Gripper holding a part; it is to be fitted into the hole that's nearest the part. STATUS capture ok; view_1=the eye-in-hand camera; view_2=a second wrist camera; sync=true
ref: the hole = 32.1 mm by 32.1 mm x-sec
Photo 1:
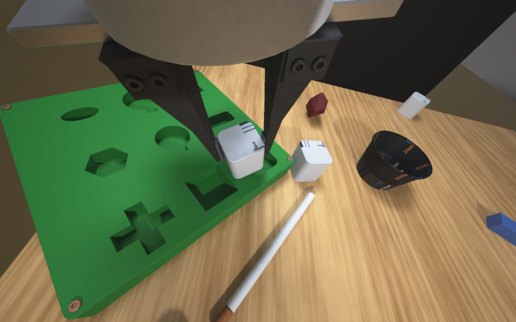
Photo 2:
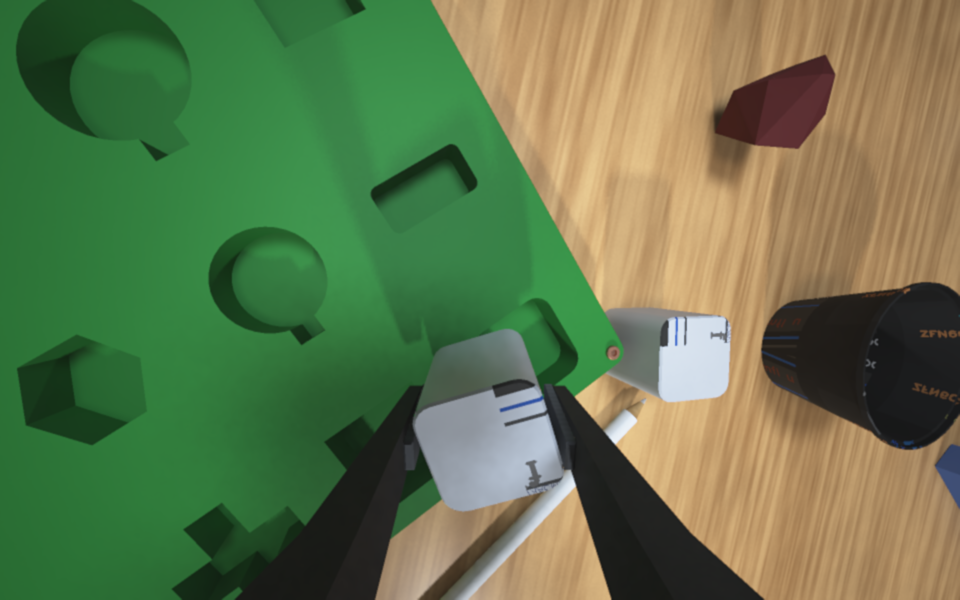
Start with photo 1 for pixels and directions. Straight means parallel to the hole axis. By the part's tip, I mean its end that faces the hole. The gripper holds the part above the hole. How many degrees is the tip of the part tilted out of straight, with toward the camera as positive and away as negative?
-14°

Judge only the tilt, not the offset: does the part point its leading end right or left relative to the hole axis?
right

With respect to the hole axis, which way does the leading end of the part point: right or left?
right

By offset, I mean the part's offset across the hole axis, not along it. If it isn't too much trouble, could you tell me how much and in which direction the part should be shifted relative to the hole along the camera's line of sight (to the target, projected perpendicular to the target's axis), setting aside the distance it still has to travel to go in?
12.3 mm away from the camera

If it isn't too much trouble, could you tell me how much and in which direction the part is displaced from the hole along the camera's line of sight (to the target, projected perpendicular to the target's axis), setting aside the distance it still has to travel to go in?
12.3 mm toward the camera

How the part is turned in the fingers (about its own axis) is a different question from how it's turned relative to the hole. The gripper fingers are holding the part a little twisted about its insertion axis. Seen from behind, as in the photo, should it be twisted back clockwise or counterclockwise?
Clockwise

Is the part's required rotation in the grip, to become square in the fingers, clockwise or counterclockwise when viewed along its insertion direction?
Clockwise

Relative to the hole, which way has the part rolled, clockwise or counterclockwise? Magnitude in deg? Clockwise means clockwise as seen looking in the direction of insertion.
clockwise, 14°

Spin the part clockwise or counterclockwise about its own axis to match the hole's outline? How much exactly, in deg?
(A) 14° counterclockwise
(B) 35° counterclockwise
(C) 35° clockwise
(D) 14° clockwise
A
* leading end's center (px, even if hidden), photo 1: (243, 160)
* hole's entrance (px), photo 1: (258, 158)
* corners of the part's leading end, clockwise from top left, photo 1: (223, 154), (250, 143), (264, 166), (235, 180)
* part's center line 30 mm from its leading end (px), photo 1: (241, 144)
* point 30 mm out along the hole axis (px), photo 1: (265, 137)
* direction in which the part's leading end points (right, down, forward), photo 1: [-0.01, 0.43, 0.90]
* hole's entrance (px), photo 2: (528, 353)
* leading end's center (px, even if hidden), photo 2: (486, 378)
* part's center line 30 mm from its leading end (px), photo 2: (489, 434)
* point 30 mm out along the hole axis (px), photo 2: (569, 377)
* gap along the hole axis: 5.0 mm
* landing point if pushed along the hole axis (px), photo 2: (483, 374)
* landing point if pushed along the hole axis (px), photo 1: (242, 163)
